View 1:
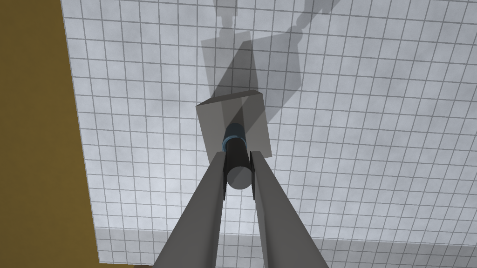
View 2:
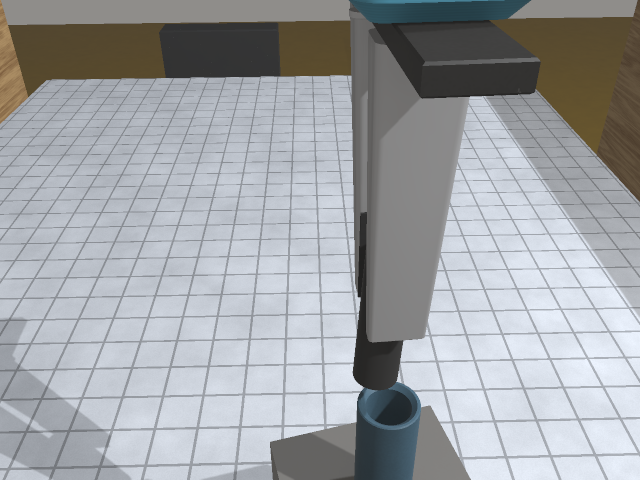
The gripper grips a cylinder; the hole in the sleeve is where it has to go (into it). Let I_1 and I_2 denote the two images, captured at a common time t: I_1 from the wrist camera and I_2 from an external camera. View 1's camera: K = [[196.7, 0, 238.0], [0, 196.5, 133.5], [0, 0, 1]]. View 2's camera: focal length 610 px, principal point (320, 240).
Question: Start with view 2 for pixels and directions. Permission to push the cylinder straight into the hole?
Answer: Not yet. Swing the cylinder's tail end 3° to the left and 4° toward the viewer, pivoting on its tip. Shift the cylinder 5.4 mm to the right and 0.7 mm toward the viewer. Then push it straight in.
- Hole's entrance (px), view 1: (234, 147)
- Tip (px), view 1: (236, 146)
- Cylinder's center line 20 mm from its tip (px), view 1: (237, 156)
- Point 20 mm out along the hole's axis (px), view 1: (233, 155)
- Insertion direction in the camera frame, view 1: [0.00, -0.25, 0.97]
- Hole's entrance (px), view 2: (389, 403)
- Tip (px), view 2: (375, 374)
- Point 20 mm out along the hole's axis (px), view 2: (392, 361)
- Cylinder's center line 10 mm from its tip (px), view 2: (378, 351)
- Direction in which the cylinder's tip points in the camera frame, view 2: [-0.05, 0.86, 0.50]
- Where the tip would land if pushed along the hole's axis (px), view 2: (373, 400)
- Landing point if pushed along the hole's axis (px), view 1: (236, 141)
